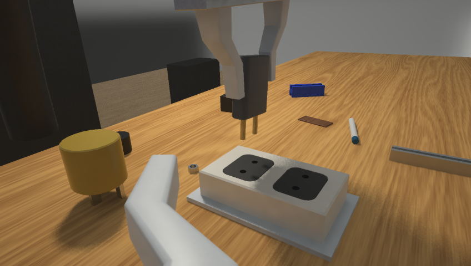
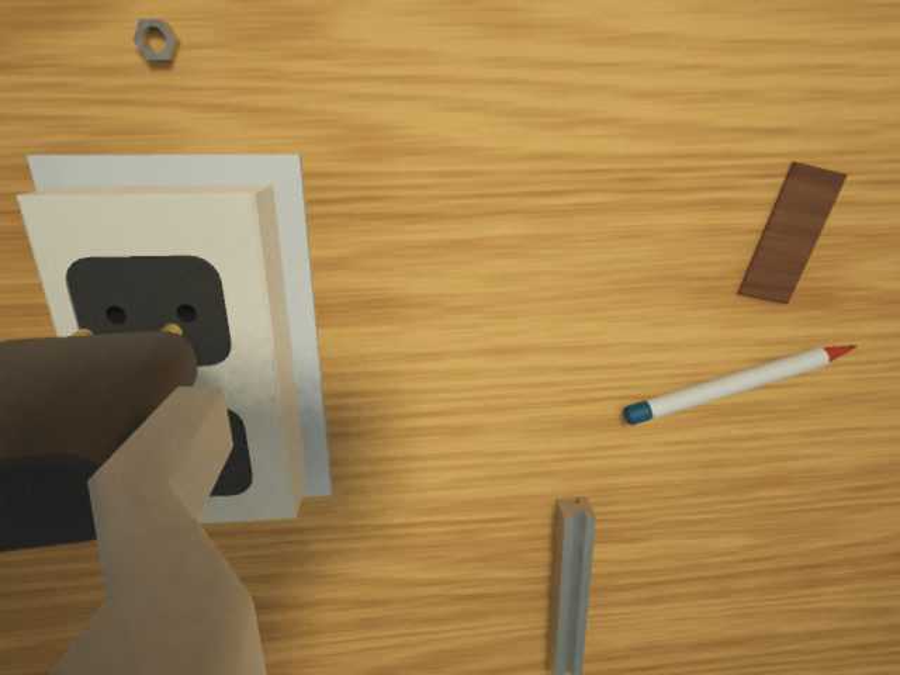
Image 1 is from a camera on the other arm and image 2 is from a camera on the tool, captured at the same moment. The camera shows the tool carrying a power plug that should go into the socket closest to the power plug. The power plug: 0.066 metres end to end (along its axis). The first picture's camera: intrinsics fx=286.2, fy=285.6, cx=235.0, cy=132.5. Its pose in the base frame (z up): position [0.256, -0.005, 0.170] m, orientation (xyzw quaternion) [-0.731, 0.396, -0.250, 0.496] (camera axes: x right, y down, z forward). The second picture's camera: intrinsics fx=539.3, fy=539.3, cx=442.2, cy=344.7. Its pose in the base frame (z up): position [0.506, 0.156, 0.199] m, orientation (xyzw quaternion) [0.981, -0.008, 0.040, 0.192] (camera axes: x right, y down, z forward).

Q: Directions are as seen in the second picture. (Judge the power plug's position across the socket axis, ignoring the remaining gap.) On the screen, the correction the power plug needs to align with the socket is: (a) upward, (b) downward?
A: (b) downward
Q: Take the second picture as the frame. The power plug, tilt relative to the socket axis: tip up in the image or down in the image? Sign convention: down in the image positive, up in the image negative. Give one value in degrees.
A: 0
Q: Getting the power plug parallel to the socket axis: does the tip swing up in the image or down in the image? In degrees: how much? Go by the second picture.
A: 0 degrees
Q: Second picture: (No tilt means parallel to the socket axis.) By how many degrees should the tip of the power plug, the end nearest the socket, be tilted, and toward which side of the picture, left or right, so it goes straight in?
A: 6° to the right
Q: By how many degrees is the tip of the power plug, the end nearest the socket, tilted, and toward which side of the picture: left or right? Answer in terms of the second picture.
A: 6° to the left
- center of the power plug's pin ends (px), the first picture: (248, 136)
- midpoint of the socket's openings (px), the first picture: (249, 166)
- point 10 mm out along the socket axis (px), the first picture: (248, 156)
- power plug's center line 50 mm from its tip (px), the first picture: (251, 76)
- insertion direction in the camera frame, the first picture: [0.03, 0.92, 0.38]
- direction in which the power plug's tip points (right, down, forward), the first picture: [-0.03, 0.95, 0.30]
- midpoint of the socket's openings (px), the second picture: (151, 314)
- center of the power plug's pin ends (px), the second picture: (129, 334)
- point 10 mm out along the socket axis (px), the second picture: (135, 326)
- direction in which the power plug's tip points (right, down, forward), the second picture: [-0.18, -0.37, 0.91]
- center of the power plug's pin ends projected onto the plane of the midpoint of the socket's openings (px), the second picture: (170, 302)
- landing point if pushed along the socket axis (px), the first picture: (249, 162)
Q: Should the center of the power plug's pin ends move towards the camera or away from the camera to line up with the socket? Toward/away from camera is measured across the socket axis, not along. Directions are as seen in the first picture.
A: towards
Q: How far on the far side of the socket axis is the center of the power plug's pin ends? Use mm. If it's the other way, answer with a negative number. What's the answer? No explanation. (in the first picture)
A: 6.6
